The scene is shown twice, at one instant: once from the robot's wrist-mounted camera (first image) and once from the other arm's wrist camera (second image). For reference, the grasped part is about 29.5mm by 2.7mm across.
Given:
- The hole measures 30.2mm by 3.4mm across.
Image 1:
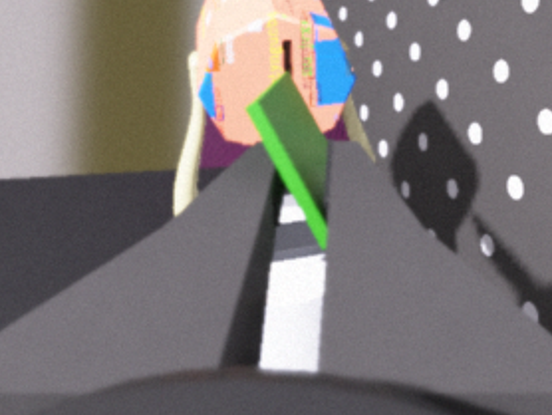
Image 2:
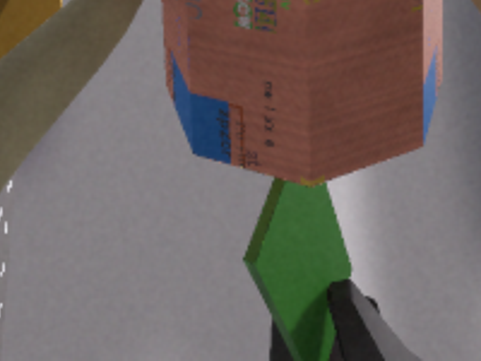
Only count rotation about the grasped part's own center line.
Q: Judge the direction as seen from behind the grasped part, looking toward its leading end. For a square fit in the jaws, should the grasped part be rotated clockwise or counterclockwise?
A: Clockwise
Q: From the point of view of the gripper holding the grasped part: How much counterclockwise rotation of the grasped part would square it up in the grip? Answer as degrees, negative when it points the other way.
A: -29
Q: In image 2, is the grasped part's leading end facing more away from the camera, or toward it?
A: Toward
